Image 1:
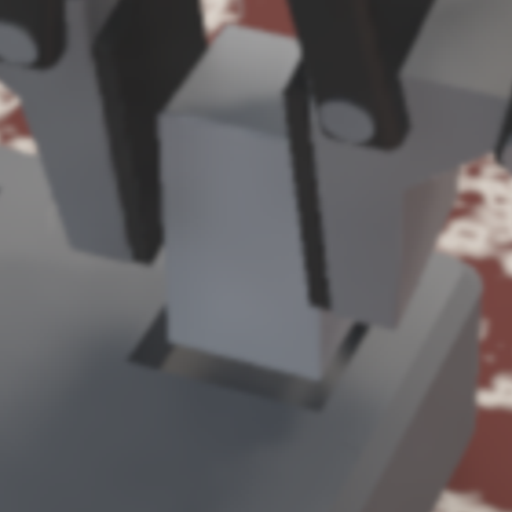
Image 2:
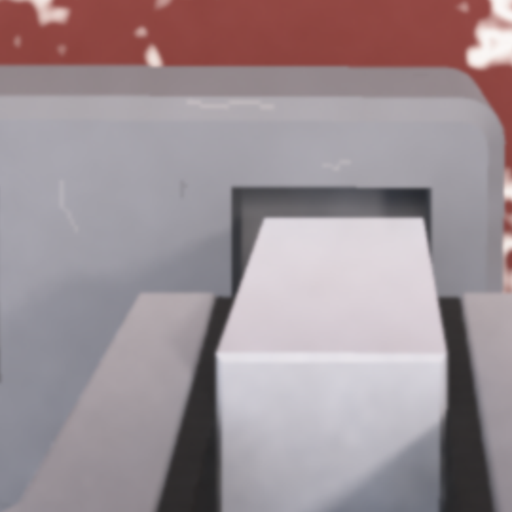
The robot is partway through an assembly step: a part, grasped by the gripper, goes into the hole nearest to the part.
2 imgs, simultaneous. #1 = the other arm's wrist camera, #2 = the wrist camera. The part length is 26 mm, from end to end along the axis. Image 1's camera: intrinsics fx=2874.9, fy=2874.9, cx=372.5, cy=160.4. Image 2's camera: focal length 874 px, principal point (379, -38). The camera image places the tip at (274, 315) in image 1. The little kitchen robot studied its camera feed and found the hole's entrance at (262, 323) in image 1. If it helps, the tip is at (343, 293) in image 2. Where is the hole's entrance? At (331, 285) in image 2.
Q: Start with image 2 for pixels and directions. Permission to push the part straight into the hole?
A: Yes. It's lined up and straight, so push it straight in.
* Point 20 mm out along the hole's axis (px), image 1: (259, 151)
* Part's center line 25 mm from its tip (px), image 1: (271, 96)
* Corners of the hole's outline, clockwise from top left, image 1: (208, 239), (394, 286), (320, 412), (125, 361)
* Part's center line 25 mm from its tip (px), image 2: (332, 455)
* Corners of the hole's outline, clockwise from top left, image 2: (231, 186), (431, 187), (430, 383), (231, 383)
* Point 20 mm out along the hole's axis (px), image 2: (318, 399)
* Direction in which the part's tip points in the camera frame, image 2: [-0.01, -0.05, 1.00]
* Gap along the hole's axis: 0.001 m
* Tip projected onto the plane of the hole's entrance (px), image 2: (344, 287)
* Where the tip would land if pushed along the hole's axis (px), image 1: (274, 327)
